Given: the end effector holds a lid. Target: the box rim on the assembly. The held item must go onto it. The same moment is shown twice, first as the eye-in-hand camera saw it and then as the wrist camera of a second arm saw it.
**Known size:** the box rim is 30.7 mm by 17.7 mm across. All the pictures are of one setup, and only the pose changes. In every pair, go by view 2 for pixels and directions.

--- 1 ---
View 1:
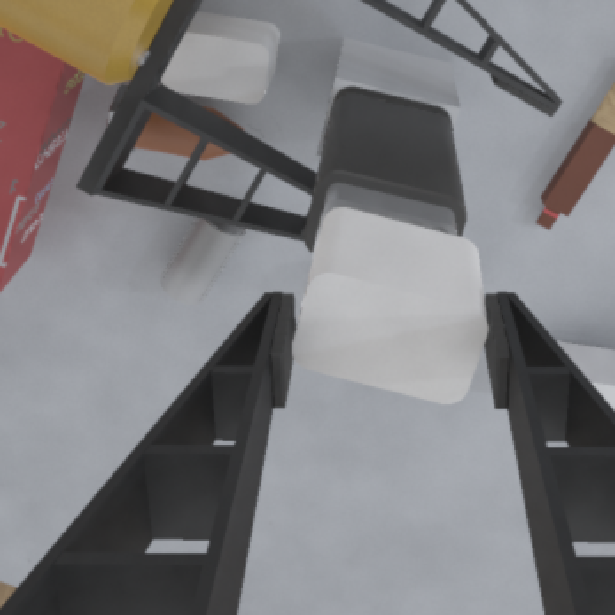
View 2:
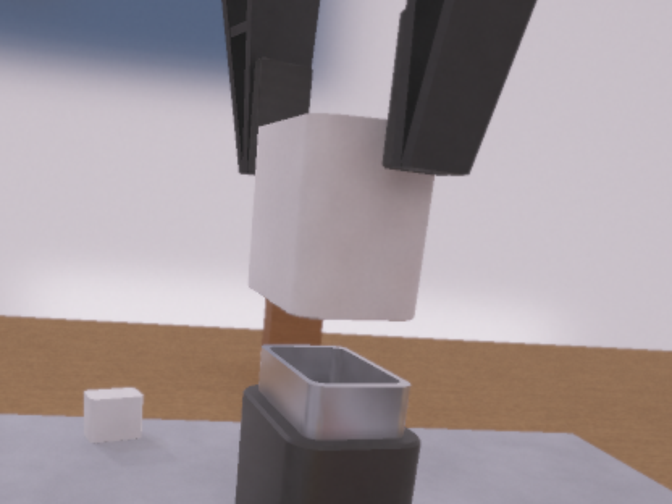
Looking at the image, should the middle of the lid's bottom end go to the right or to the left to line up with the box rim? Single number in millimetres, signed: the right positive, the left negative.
2

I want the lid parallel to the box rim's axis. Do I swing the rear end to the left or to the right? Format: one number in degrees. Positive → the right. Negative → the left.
0

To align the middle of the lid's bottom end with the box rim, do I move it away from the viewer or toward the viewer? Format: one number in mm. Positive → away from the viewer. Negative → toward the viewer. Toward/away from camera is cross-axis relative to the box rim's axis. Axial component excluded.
-1

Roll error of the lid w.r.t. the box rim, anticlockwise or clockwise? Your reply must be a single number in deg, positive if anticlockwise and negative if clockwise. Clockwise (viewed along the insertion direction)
-1

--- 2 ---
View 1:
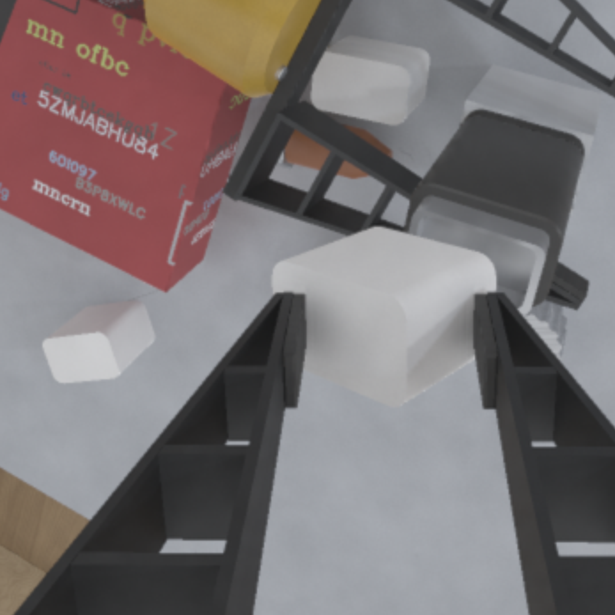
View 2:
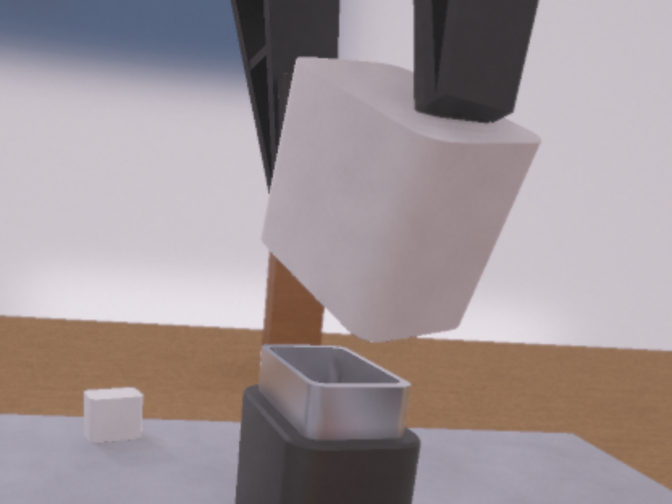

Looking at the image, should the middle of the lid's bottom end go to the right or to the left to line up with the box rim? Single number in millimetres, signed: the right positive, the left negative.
-3

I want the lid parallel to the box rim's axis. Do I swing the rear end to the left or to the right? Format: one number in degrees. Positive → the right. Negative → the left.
-9

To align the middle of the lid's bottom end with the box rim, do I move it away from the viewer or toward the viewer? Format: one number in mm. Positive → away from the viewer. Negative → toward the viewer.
6

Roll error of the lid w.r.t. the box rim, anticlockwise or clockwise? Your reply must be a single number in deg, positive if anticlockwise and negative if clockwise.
15

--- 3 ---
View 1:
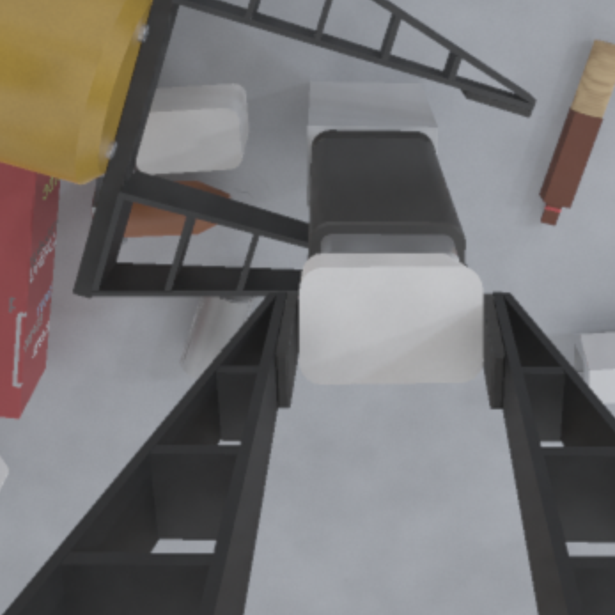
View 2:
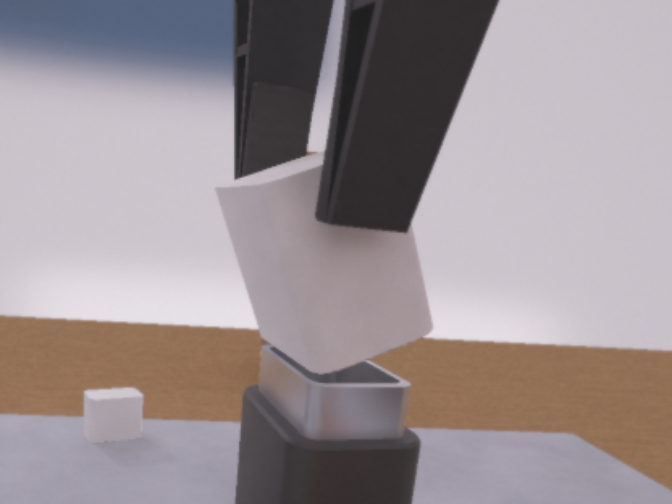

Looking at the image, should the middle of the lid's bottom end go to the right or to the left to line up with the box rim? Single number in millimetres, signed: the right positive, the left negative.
-1

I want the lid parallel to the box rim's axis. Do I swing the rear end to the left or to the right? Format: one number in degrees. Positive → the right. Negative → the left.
20

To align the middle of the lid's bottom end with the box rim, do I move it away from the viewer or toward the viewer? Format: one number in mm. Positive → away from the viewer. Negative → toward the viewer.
2

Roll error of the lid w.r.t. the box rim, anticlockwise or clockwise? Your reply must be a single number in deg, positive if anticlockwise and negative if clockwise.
1

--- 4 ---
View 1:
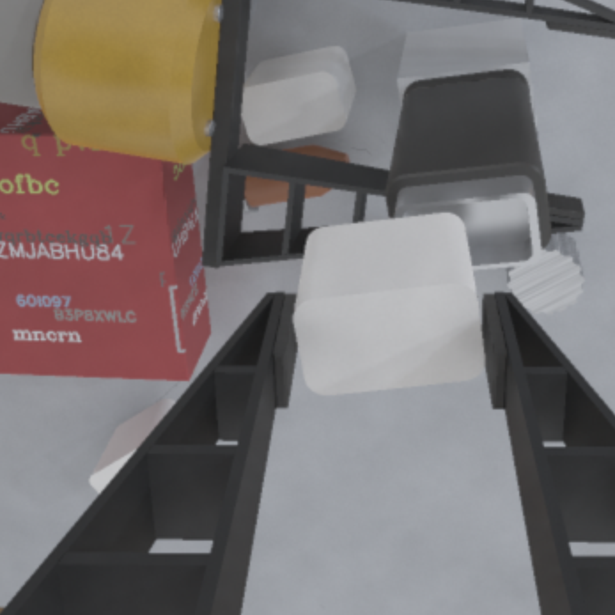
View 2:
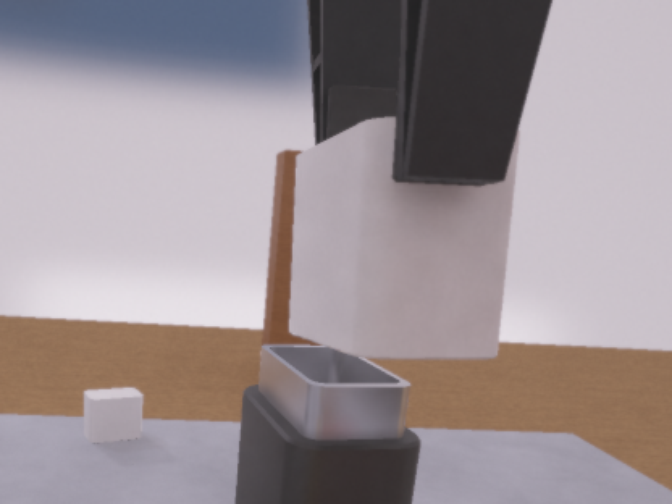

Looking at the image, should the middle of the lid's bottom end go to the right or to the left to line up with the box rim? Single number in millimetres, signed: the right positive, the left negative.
-8

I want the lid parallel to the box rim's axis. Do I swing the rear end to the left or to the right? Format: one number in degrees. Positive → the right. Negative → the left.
3

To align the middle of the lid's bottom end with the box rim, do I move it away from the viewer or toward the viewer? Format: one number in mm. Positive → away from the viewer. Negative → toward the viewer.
15

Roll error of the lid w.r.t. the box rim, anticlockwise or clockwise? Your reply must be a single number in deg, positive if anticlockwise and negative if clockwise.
-1

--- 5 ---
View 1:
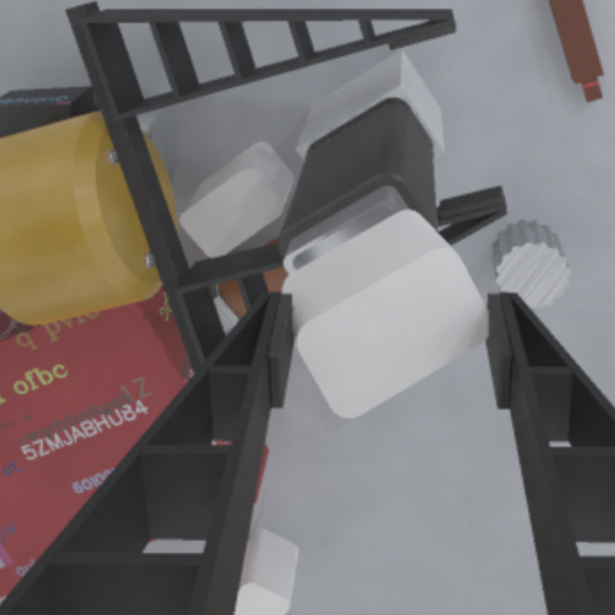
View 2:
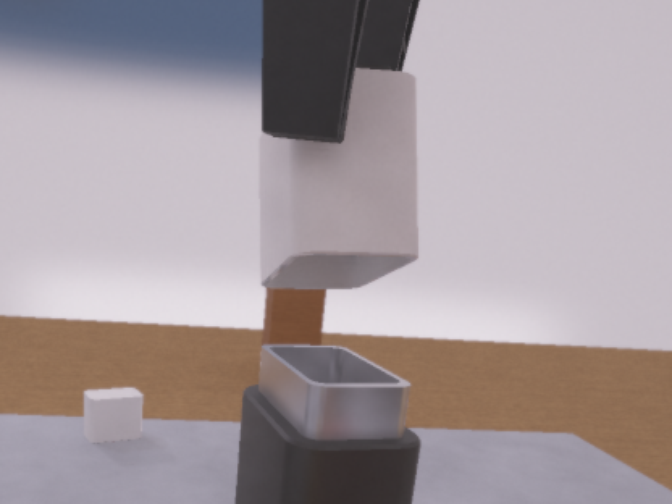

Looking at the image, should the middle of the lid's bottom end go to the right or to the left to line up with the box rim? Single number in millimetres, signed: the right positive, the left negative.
1

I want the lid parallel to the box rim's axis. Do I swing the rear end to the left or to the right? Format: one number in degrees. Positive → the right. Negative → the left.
7

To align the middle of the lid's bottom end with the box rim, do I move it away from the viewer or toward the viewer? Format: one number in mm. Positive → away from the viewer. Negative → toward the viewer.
-4

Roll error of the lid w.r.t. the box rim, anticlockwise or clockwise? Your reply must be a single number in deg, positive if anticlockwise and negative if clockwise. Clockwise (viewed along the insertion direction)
-6
